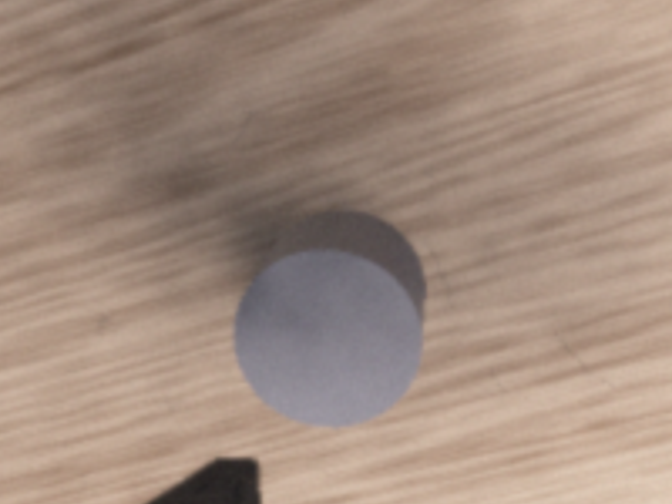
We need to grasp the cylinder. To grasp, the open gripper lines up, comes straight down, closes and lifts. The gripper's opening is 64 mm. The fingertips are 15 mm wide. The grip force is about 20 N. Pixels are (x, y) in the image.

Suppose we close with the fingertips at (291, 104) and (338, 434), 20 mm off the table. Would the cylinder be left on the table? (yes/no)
no
